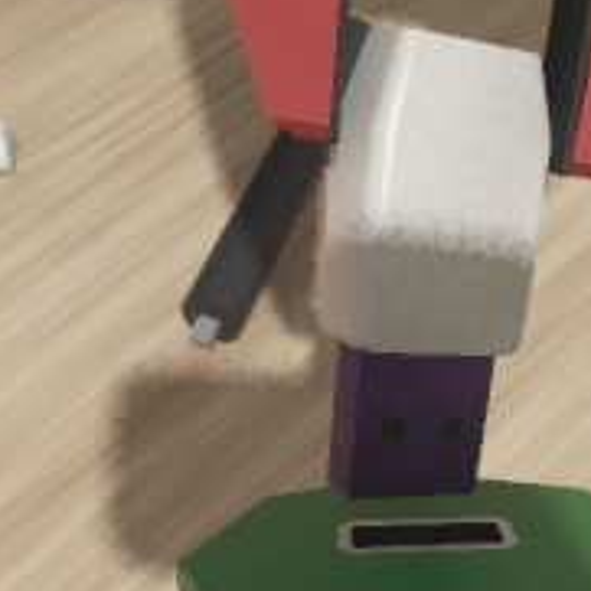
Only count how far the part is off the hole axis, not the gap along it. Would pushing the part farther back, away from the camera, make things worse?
Yes
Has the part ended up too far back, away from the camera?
Yes
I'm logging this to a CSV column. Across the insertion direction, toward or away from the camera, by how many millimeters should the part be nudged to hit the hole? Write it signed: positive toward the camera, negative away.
2.3
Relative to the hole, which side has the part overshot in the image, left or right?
Left
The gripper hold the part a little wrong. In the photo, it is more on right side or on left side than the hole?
Left side
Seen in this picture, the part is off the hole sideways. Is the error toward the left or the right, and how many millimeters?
Toward the left, 2.0 mm
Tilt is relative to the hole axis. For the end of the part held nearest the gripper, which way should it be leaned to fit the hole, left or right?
left
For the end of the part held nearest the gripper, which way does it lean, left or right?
right
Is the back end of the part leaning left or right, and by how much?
Right, 7°
